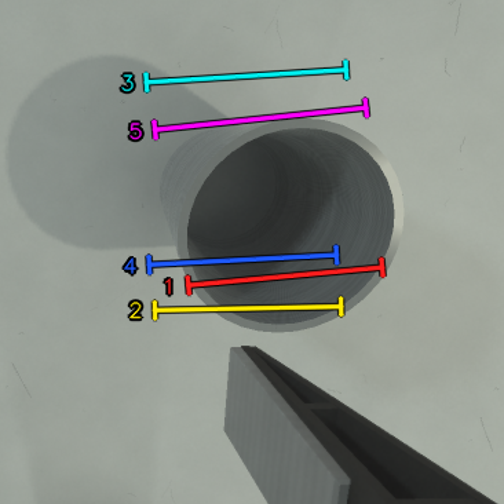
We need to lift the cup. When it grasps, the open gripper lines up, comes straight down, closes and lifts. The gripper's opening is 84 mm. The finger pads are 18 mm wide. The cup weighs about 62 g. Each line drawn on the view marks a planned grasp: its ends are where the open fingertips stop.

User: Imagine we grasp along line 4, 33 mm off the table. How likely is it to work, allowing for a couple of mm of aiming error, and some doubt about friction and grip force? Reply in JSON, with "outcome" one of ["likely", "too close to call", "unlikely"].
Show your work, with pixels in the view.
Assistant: Open fingertips: [149, 264] and [336, 254]
Way in: clear.
The fingers overlap it by 43 mm from their tips.
Width at the pads: 72 mm
Once gripped, the pads press on it about 15° from head-on.
Weight: about 62 g
Center of mass: [247, 204], 28 mm horizontally from the middle of where it's gripped
The pads can hold that.
Answer: {"outcome": "likely"}
